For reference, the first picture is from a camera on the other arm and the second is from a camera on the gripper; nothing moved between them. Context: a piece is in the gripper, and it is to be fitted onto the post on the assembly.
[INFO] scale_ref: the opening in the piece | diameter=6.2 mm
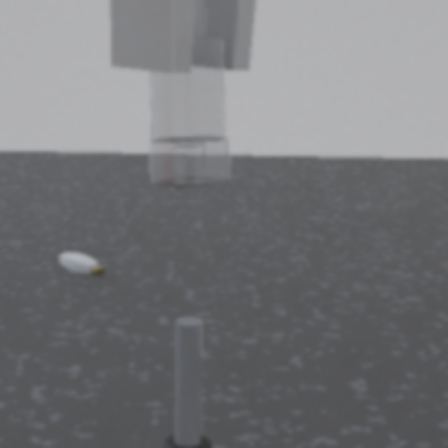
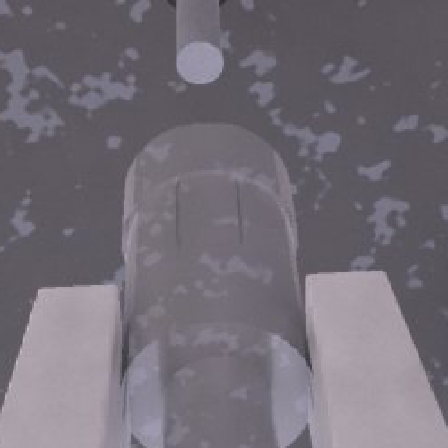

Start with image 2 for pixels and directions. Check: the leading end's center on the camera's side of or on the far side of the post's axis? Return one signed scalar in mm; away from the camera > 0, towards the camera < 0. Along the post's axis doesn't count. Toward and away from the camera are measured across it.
-0.1
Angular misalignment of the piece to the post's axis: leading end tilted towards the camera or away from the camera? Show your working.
If it were straight, the piece would be seen about 31° from end-on
It's seen about 35° from end-on
Its back end leans 35 - 31 = 4° away from the camera, so its leading end points towards the camera
Answer: towards
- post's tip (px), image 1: (189, 321)
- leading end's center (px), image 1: (190, 181)
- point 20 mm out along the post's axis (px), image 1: (190, 228)
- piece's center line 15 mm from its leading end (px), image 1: (187, 105)
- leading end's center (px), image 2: (207, 190)
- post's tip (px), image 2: (200, 63)
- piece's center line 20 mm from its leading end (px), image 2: (214, 330)
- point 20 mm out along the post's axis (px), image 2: (203, 143)
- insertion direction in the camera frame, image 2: [-0.02, -0.39, 0.92]
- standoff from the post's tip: 29.6 mm
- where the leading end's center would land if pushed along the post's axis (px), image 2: (201, 62)
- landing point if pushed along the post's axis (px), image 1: (188, 321)
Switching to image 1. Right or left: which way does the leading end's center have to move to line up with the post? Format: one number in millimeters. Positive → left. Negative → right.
-0.1
